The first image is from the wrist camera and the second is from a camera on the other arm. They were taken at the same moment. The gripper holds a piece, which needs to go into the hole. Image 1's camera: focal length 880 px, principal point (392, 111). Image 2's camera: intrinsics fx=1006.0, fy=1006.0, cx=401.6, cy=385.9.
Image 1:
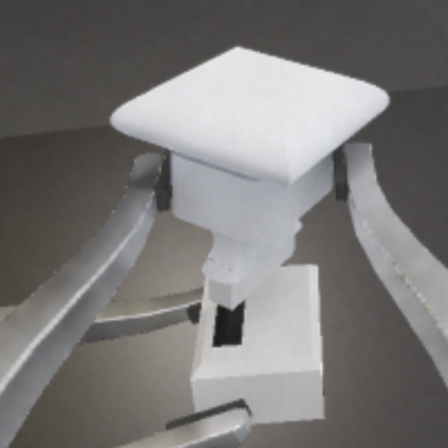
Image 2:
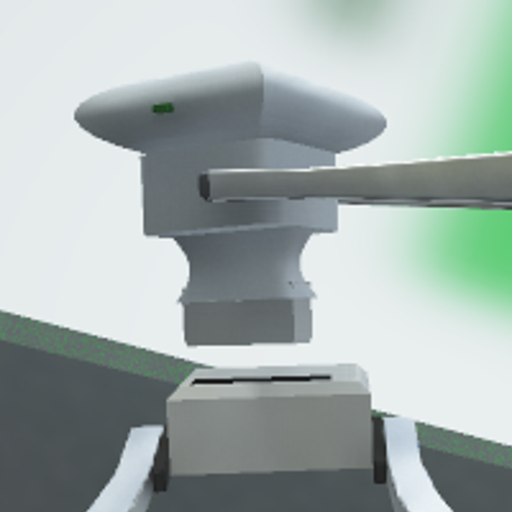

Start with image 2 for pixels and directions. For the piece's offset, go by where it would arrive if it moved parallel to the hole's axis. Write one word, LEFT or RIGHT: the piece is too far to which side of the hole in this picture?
LEFT

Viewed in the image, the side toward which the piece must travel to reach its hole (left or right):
Right

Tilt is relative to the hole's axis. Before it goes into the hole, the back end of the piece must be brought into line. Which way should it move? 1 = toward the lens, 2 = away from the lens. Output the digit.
1

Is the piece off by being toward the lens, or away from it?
Away from the lens, 6 mm.

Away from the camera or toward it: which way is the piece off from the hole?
away

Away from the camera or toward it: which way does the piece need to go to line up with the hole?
toward
